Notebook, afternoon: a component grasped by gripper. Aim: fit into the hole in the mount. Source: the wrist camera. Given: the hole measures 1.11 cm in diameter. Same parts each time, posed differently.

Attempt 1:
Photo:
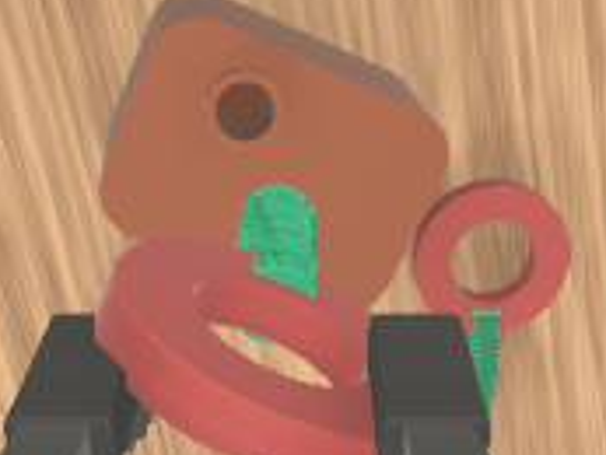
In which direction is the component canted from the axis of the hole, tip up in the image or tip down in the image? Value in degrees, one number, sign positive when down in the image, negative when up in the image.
-1
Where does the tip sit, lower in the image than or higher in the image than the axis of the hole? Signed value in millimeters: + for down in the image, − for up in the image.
-3
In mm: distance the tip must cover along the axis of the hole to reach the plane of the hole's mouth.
Unclear when looking along the axis: roughly 61 to 85 mm. A side view would help.

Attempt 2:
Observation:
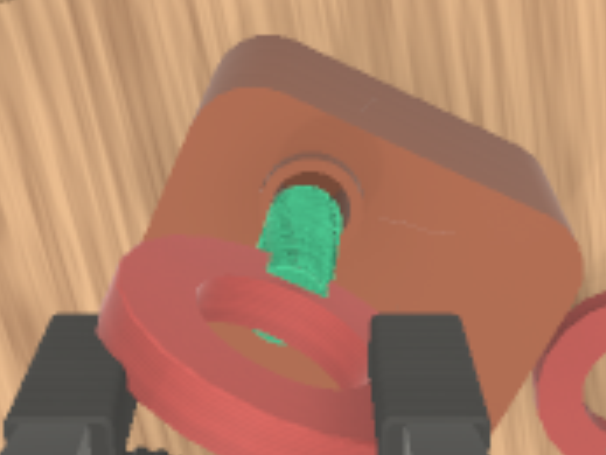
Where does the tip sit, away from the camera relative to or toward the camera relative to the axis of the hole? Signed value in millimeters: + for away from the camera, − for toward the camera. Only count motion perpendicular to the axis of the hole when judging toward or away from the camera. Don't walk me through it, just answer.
-2
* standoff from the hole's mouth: 9 mm

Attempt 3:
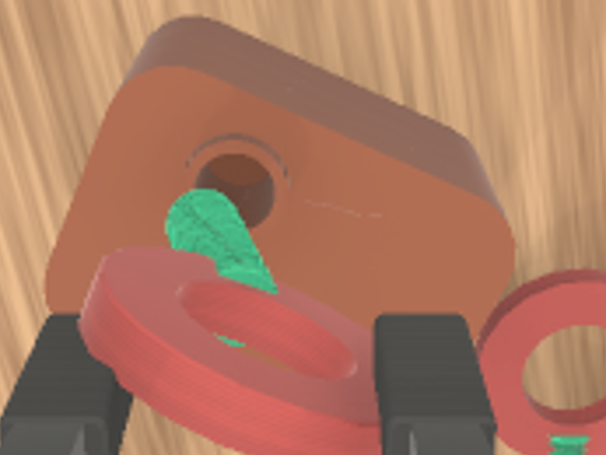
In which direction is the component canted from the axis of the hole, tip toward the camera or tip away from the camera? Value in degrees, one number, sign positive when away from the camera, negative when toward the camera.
3
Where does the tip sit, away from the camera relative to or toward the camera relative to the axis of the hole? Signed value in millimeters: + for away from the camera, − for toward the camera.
3
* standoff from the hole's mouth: 6 mm

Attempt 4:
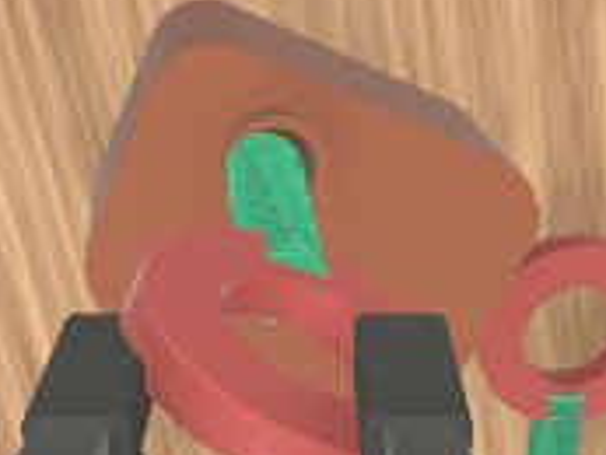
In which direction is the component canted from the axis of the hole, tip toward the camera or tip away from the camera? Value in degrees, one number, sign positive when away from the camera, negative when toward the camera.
-10
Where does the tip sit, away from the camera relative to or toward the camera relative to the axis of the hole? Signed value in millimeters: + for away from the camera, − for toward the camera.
-4
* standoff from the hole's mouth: 11 mm

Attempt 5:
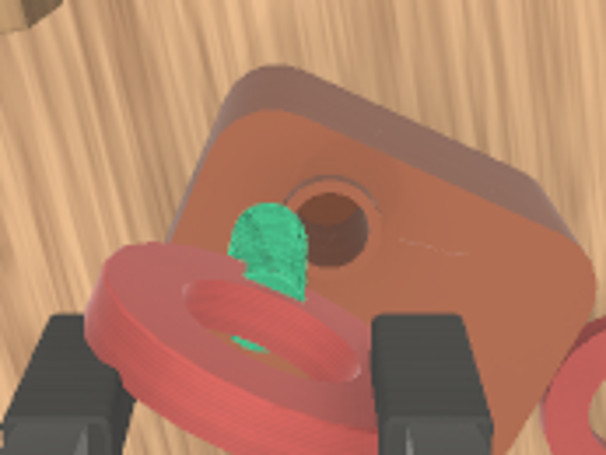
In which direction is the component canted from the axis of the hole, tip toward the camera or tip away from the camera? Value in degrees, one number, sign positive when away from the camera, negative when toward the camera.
1
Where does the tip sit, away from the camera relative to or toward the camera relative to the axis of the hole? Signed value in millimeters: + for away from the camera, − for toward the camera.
-2
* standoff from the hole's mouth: 9 mm

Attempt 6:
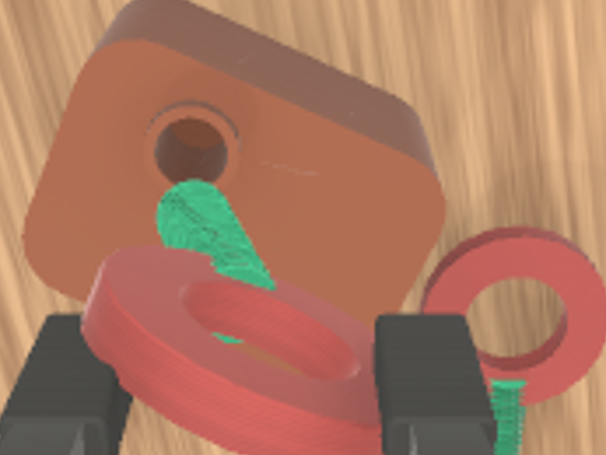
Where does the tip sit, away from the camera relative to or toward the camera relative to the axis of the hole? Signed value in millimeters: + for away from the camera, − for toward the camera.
-1
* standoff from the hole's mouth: 27 mm

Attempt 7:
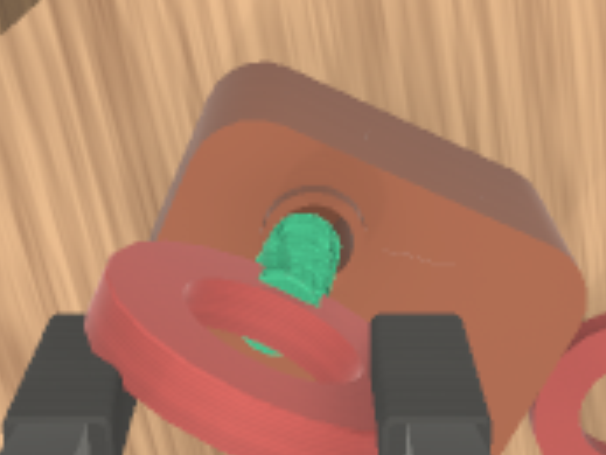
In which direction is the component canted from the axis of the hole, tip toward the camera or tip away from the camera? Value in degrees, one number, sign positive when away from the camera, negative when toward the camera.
6
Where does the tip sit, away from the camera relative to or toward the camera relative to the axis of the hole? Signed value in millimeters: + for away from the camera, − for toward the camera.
-1
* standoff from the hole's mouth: 5 mm

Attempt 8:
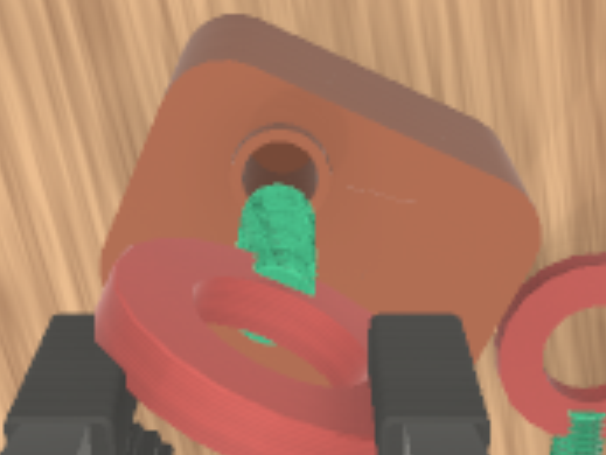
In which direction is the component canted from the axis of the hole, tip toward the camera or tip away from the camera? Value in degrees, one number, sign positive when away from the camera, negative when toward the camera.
0
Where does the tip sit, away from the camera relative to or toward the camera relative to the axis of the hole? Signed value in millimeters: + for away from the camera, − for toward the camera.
0
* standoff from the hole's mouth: 17 mm
